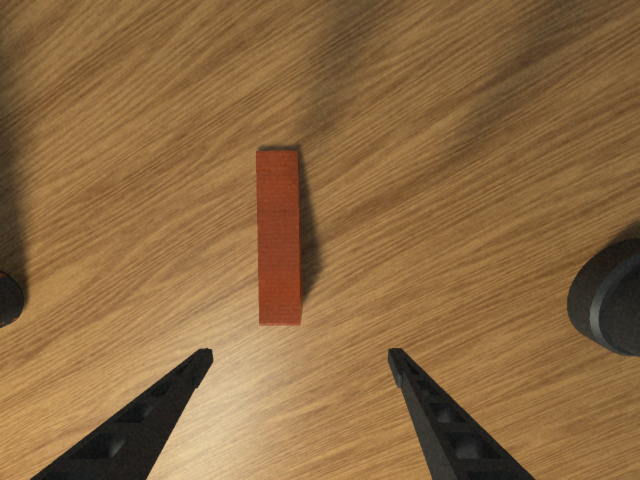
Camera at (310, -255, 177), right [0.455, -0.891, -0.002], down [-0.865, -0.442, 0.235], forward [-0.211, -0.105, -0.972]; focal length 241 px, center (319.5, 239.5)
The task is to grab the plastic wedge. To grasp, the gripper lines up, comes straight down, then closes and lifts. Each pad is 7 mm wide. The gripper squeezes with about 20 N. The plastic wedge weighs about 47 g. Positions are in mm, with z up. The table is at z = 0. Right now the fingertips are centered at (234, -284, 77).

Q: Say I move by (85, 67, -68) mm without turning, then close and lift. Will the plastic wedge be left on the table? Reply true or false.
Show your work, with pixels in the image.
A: Open fingertips: (209, 141) and (337, 140)
Their height above the table: 8 mm
Way in: clear.
Between the pads: nothing. They close 27 mm to the side of it.
Answer: true

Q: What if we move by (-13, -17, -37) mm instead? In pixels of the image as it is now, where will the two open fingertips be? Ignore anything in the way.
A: (255, 340) and (385, 339)
